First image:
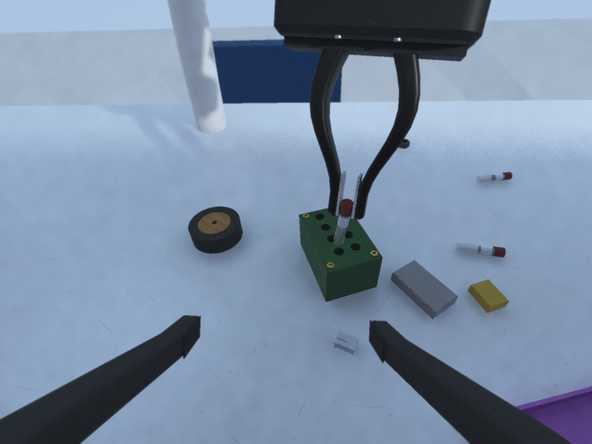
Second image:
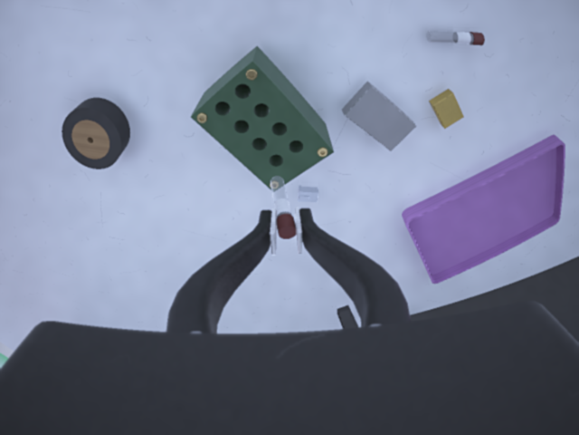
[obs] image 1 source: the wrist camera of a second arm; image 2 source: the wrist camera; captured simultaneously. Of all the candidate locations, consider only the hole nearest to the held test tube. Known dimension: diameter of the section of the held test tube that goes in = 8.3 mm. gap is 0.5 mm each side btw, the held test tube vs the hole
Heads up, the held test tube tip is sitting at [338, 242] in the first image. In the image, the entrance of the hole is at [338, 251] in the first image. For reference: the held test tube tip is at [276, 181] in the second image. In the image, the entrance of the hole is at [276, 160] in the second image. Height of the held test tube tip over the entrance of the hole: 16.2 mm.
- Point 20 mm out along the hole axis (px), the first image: [339, 235]
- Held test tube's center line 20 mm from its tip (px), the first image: [342, 225]
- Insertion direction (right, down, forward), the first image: [0.03, 0.74, 0.67]
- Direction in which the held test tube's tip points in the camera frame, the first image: [-0.08, 0.70, 0.71]
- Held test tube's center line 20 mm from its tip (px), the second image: [281, 202]
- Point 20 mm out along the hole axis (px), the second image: [276, 178]
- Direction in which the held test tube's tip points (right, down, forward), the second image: [-0.16, -0.69, 0.71]
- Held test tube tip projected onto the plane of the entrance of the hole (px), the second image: [276, 166]
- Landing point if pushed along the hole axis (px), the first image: [337, 255]

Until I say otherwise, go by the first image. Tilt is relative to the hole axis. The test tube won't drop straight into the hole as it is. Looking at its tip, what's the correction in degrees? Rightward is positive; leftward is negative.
+7°

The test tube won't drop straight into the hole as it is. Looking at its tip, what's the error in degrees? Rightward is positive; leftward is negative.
-7°

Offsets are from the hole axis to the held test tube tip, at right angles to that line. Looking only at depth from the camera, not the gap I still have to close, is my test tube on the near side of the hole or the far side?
It's on the near side.
